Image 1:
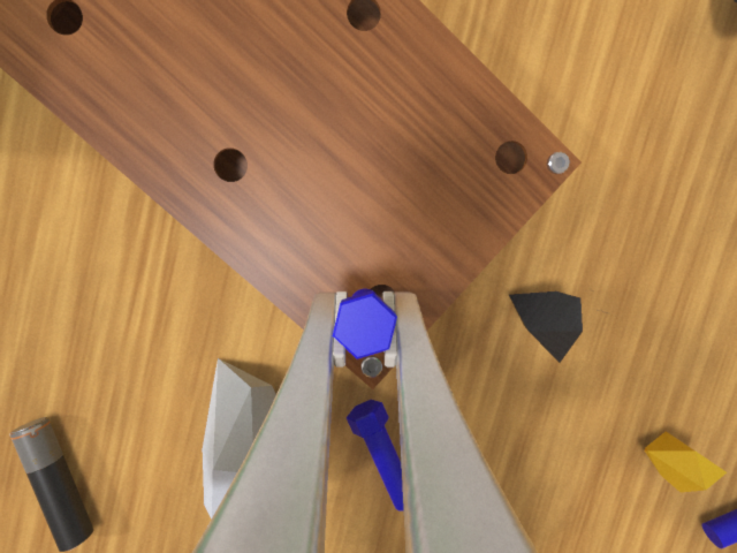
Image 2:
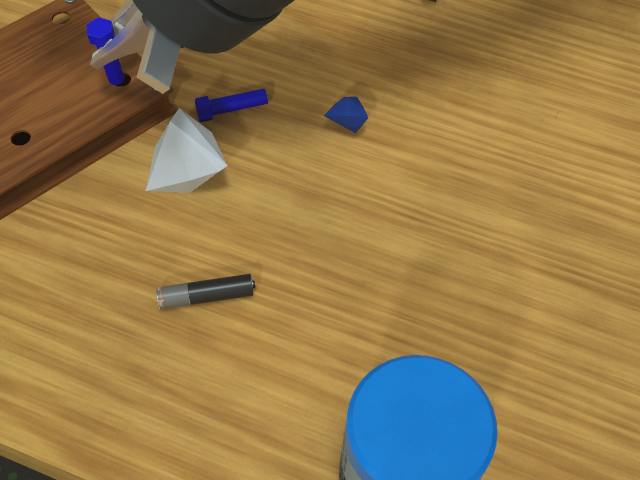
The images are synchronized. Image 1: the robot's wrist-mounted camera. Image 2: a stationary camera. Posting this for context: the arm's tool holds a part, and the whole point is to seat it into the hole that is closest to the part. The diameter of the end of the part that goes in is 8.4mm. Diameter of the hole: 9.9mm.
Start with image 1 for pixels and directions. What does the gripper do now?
Tilt the part's rear end 3° to the right and 2° toward the bottom of the picture, pivoting on its tip. Move the part 5.4 mm to the right. Then push it straight in.
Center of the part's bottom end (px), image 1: (364, 303)
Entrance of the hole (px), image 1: (381, 300)
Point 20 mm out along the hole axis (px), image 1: (388, 312)
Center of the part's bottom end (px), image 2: (116, 78)
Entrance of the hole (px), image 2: (121, 79)
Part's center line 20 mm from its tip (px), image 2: (107, 51)
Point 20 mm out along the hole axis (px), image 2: (114, 52)
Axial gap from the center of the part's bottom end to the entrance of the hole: 6.5 mm
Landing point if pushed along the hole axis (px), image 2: (118, 87)
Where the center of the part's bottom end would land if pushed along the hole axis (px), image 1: (363, 299)

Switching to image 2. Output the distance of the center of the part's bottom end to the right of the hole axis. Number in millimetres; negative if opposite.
-2.4

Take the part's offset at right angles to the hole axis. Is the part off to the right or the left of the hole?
It's off to the left.
